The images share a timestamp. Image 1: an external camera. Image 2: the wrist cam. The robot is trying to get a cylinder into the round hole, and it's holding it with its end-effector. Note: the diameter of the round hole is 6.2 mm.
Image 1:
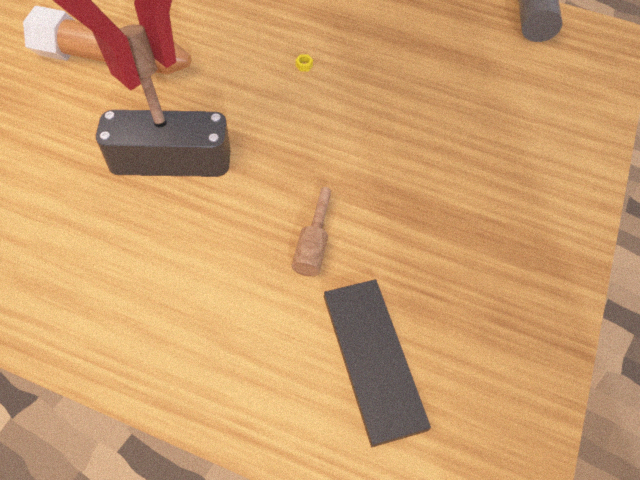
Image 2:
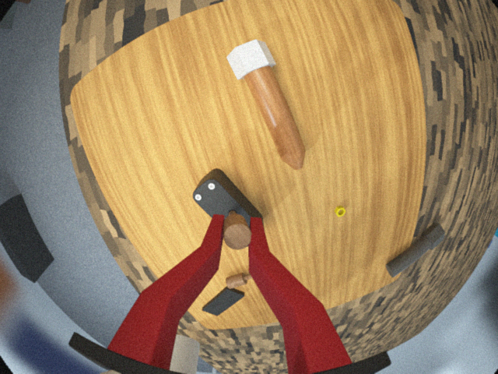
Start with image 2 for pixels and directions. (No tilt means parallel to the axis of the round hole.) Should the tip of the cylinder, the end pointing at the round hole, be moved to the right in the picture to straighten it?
Yes
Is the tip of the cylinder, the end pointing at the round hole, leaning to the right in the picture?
No
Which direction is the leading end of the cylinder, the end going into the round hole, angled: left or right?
left
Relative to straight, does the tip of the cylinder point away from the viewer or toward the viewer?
away
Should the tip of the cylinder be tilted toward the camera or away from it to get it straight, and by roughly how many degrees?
Toward the camera, 18°
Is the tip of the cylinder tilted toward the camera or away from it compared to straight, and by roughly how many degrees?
Away from the camera, 18°
